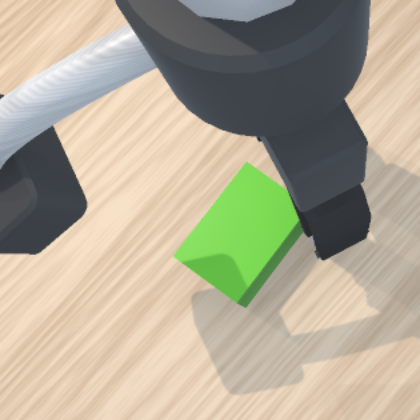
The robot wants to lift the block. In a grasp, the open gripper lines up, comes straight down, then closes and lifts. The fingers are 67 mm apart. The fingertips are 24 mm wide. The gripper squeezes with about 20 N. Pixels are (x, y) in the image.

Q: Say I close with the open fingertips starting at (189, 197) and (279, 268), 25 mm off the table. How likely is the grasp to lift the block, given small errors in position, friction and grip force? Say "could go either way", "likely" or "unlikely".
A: could go either way
